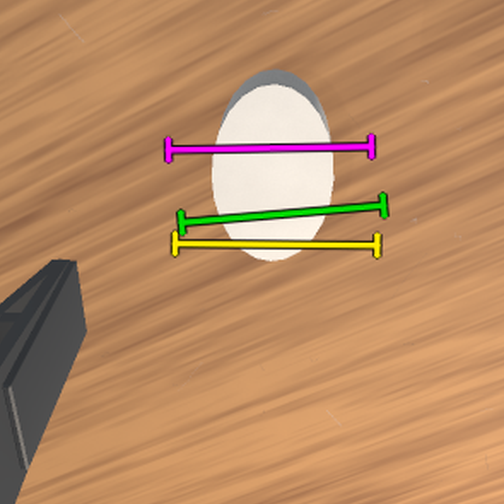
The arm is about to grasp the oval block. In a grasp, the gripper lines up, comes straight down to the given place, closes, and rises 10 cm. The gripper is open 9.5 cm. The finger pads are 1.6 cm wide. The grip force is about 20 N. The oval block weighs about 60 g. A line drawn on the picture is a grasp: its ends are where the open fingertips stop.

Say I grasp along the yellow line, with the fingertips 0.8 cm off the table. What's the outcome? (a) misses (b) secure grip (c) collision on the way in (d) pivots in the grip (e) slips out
e
